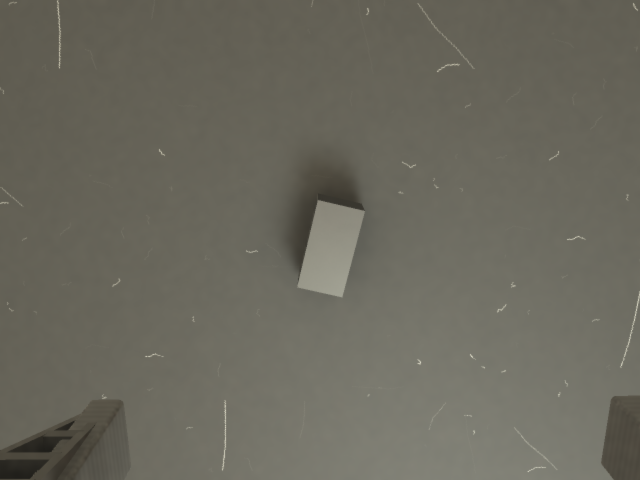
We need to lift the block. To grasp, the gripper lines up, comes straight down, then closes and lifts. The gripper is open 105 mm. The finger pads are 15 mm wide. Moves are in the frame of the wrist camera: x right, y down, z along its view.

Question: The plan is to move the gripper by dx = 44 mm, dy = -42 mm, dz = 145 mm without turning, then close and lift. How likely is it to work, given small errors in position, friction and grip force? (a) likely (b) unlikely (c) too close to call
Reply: b
